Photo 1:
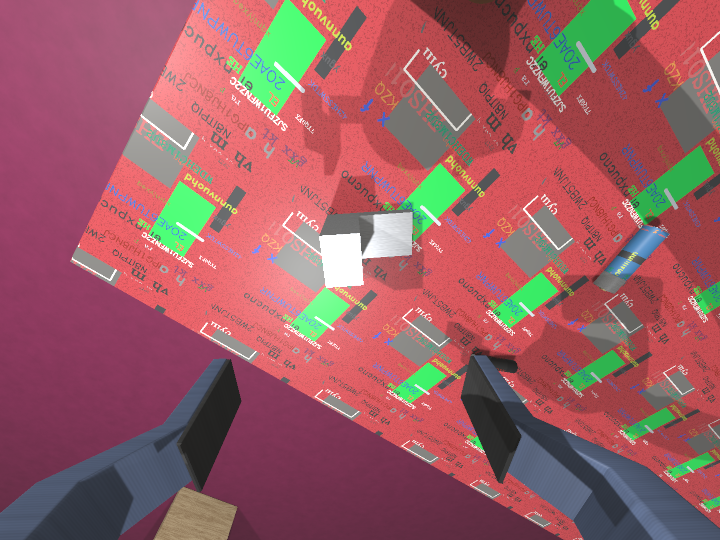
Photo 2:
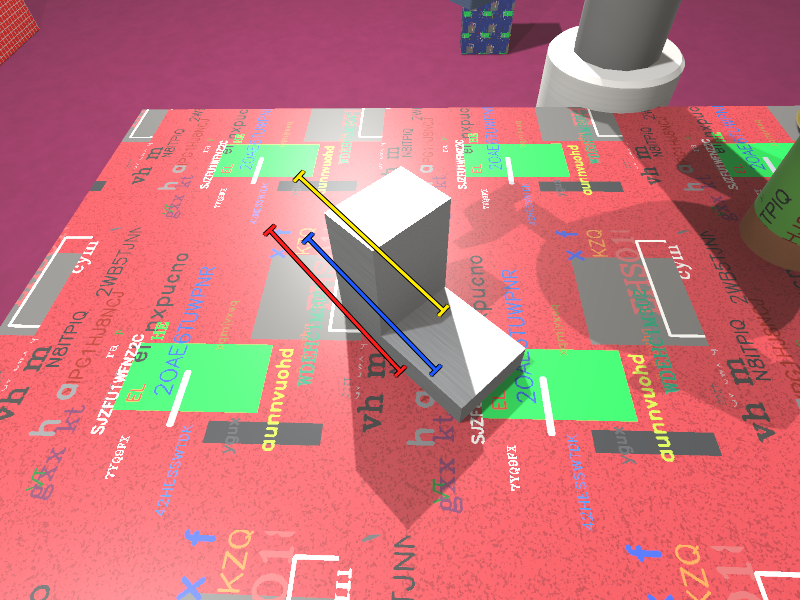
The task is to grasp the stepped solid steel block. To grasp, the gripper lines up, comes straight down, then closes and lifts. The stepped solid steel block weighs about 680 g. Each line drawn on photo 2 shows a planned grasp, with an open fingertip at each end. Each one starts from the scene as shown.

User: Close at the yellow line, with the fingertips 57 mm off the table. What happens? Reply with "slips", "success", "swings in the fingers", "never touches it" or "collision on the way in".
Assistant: success

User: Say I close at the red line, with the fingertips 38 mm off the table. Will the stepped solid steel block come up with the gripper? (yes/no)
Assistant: no

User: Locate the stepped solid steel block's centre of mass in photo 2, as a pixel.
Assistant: (407, 286)
